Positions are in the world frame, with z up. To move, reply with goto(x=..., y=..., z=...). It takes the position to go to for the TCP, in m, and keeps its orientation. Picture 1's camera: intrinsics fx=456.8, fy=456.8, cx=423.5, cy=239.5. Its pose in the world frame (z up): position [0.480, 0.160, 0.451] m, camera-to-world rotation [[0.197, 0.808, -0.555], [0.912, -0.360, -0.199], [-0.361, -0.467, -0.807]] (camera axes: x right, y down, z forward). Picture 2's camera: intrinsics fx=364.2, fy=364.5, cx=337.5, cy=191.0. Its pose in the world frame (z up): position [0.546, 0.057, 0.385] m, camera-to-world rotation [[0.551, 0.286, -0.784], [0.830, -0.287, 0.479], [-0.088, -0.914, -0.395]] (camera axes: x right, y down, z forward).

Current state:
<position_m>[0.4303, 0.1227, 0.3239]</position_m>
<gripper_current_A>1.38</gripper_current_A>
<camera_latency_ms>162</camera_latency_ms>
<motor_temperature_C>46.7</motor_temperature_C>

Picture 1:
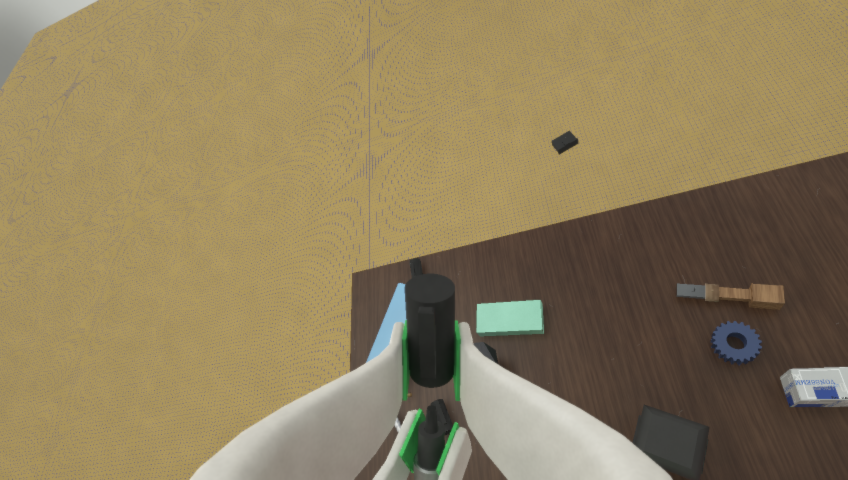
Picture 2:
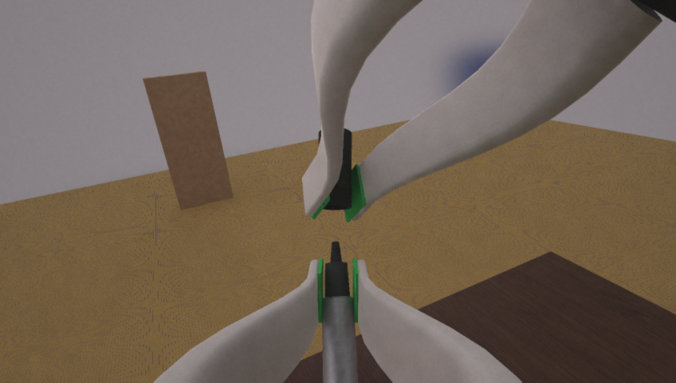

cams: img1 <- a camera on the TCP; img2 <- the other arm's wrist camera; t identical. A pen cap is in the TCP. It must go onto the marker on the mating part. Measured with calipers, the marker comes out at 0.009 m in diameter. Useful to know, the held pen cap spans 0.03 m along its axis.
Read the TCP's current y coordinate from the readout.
0.1227 m
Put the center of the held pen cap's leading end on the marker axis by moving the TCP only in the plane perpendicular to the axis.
goto(x=0.4303, y=0.1226, z=0.3239)
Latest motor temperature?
46.7 C
